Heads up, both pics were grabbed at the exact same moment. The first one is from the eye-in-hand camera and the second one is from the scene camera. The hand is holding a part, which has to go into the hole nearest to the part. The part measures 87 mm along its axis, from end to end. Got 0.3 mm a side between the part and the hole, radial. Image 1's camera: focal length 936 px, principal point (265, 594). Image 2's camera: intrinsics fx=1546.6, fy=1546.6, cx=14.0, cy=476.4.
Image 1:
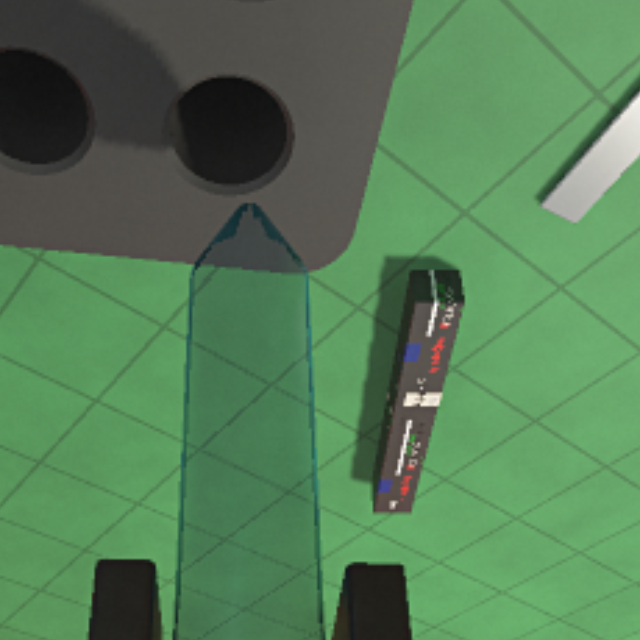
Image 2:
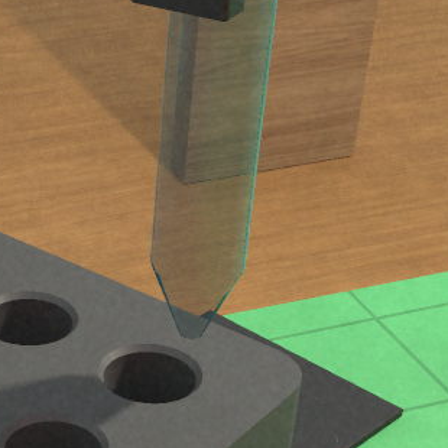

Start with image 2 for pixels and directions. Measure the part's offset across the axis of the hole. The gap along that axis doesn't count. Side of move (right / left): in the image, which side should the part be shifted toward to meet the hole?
Left
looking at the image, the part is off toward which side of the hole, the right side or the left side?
the right side
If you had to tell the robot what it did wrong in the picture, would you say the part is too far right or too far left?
I'd say it's too far right.
